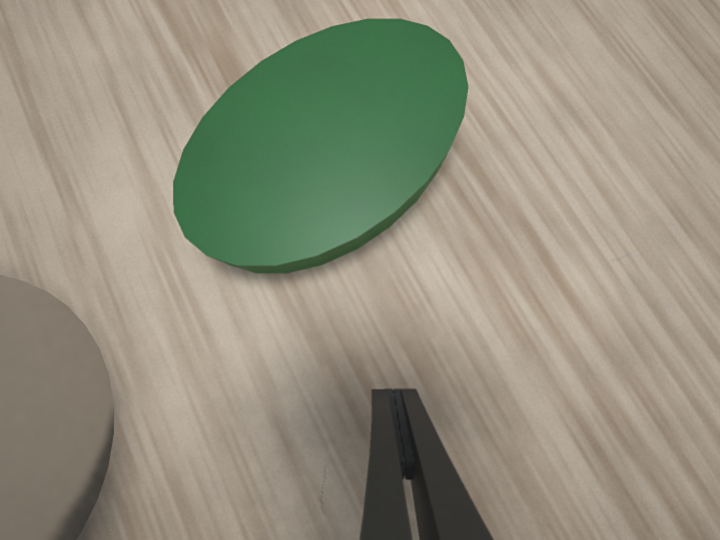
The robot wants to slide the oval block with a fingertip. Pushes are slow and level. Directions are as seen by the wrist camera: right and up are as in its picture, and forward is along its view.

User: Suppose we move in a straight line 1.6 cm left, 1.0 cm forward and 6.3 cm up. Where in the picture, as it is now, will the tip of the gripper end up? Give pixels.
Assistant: (344, 203)

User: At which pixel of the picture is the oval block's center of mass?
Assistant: (327, 146)

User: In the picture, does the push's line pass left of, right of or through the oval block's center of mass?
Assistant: Through it

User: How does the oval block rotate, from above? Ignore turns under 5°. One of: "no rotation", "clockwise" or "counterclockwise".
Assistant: no rotation
